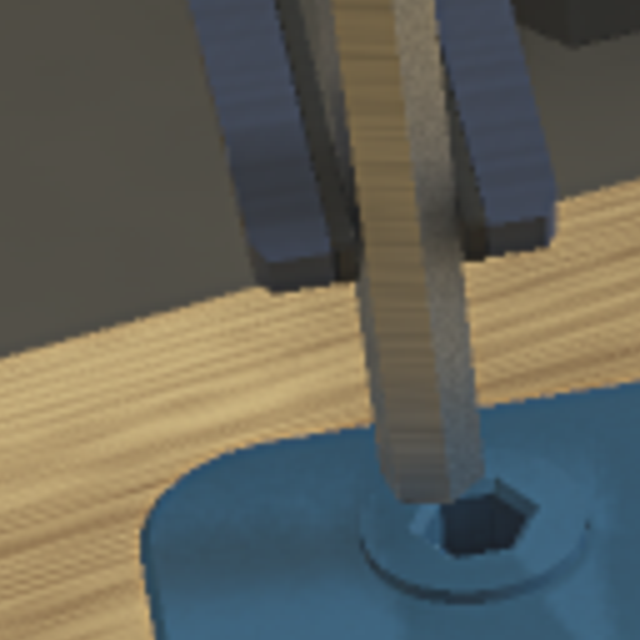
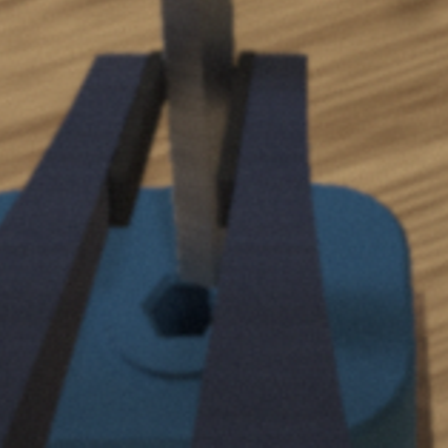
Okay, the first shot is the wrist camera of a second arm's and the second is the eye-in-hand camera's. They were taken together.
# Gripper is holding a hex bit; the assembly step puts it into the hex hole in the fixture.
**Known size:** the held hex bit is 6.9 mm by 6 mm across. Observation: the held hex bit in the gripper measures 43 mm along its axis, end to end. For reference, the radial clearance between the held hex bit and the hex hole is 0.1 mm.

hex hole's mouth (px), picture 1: (474, 517)
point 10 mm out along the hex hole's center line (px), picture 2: (177, 230)
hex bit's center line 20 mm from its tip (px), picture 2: (201, 98)
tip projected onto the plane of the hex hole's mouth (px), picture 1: (438, 531)
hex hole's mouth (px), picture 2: (186, 304)
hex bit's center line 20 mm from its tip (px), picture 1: (403, 231)

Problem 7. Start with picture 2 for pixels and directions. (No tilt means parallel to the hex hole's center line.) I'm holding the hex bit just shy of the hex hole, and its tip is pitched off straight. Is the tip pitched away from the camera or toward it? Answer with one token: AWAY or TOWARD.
TOWARD

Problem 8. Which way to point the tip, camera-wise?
Away from the camera.
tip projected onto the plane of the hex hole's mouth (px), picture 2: (213, 297)
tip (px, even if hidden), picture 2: (210, 264)
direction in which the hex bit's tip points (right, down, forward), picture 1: [-0.04, 0.77, 0.64]
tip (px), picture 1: (433, 477)
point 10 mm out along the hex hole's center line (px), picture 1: (464, 398)

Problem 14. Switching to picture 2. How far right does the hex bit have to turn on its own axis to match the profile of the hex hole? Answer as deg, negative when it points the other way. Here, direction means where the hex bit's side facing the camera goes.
+20

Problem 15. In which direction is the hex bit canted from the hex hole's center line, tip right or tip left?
left

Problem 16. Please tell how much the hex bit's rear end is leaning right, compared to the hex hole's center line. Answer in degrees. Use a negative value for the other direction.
+2

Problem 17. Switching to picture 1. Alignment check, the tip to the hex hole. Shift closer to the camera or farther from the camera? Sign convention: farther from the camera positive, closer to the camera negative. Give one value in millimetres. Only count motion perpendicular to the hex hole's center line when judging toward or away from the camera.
+1.1
